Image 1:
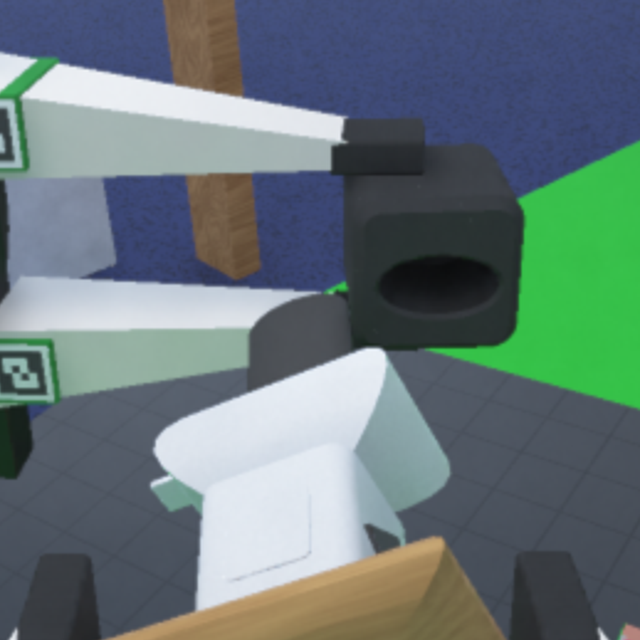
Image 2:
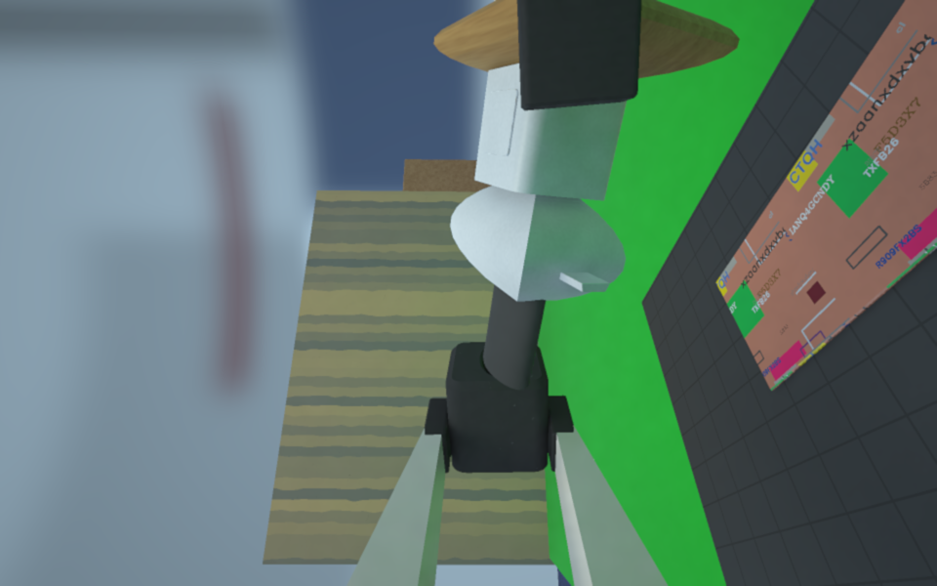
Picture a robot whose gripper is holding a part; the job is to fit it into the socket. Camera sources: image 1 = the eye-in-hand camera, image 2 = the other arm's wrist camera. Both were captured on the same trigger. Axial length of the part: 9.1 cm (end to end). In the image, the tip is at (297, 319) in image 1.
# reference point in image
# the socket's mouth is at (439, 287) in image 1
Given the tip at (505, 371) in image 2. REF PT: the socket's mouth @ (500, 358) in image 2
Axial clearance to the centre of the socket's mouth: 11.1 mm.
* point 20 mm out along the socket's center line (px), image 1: (453, 333)
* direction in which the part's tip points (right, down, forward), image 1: [0.04, -0.59, 0.81]
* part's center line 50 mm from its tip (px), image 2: (535, 195)
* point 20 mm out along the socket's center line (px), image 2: (498, 306)
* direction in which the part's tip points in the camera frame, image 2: [-0.13, 0.94, 0.32]
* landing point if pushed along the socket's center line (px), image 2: (505, 404)
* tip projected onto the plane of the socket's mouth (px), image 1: (297, 294)

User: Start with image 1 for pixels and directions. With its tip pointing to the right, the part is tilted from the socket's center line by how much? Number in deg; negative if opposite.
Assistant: 1.4

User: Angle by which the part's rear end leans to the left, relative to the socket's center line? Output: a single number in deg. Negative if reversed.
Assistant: 1.4

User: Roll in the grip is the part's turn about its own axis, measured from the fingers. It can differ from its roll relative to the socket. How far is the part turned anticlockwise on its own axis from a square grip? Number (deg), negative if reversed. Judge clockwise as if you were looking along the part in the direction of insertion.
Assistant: 25.3

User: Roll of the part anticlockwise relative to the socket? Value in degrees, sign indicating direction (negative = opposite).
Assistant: 25.3

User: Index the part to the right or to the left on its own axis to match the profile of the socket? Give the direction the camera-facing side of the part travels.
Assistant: right

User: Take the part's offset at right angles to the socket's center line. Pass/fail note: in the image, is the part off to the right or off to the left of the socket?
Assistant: Off to the left

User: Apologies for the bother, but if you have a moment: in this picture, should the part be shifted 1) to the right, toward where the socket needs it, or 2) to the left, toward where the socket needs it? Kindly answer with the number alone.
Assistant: 1

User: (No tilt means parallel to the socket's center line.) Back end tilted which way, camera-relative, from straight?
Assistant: Away from the camera.
